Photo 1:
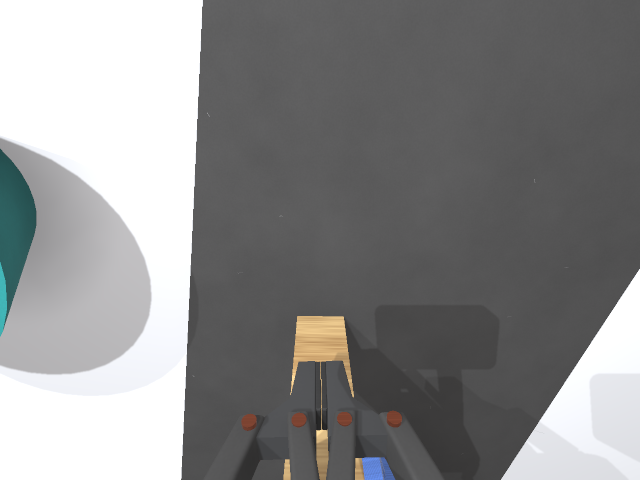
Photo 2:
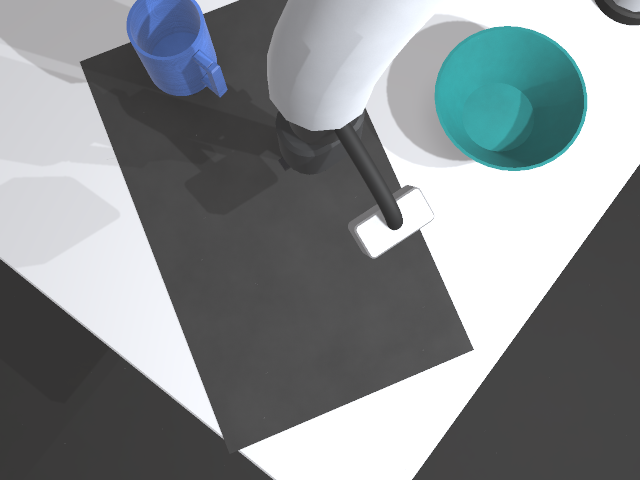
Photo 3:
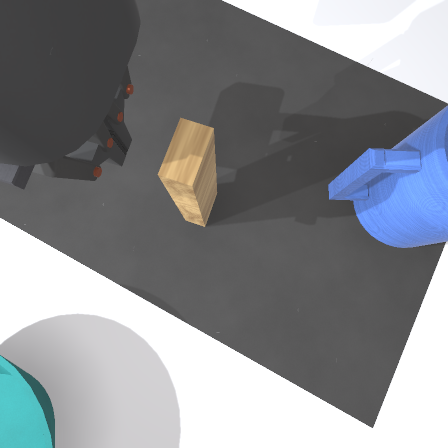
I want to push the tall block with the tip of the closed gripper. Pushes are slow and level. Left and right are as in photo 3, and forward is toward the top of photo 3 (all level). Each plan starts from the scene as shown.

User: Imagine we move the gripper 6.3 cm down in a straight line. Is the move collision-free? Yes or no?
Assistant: Yes

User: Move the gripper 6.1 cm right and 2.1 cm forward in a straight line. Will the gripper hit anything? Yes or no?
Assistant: Yes
